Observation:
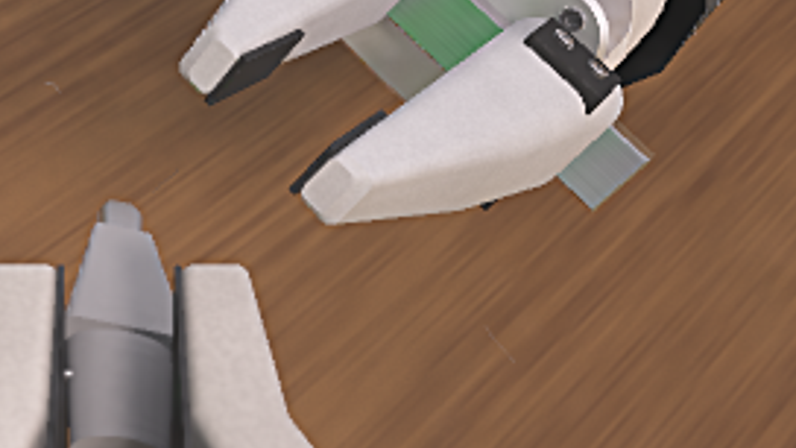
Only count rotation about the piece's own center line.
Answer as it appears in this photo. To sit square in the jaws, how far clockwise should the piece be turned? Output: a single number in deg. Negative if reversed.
-15.5

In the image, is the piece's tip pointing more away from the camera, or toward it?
away
